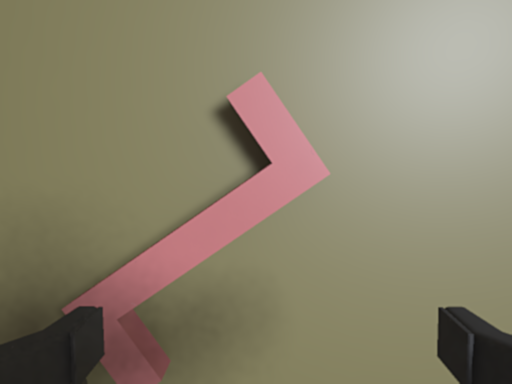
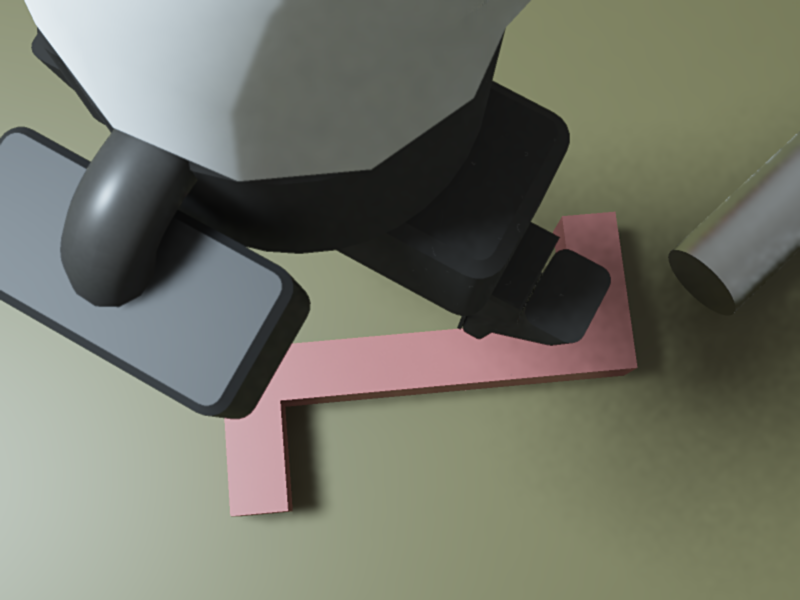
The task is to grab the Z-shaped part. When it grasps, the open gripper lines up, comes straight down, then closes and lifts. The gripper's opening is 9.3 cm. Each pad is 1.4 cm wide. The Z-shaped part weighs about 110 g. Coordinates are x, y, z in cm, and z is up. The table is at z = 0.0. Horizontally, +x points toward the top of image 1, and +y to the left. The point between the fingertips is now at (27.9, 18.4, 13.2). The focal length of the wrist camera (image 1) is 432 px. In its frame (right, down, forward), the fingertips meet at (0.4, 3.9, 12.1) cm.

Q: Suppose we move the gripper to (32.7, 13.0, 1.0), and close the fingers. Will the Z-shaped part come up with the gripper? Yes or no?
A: No
